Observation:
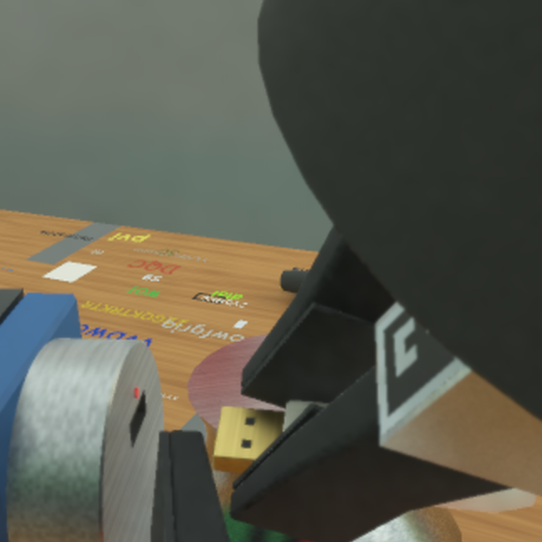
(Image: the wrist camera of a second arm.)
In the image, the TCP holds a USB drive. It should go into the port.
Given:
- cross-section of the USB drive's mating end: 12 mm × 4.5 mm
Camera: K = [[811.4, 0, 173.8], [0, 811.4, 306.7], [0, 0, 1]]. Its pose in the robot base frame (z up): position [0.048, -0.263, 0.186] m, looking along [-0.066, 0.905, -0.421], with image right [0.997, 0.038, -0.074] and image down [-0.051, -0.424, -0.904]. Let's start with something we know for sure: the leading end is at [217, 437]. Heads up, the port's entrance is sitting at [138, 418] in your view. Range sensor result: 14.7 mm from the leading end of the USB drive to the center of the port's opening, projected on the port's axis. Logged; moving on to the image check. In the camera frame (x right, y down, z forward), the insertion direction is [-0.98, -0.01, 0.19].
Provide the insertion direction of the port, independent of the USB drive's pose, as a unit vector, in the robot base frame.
[-0.99, 0.14, 0.00]

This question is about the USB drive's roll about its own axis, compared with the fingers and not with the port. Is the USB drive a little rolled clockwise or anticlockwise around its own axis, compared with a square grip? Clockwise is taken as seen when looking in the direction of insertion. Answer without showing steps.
Clockwise

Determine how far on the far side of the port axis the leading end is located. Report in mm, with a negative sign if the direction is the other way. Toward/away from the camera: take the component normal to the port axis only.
+2.2

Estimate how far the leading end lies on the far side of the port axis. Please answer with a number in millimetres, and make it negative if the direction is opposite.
+2.2

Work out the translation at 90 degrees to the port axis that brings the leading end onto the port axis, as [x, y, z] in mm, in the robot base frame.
[0.0, -0.2, 3.7]

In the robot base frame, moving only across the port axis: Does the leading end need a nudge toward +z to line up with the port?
Yes

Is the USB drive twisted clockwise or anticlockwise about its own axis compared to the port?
Anticlockwise

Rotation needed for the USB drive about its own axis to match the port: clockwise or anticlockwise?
Clockwise
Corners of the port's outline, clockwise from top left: [144, 388], [146, 411], [132, 450], [129, 425]
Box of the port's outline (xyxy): [129, 388, 146, 450]
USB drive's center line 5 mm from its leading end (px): [244, 440]
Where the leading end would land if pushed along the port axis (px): [140, 434]
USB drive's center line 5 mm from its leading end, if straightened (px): [244, 438]
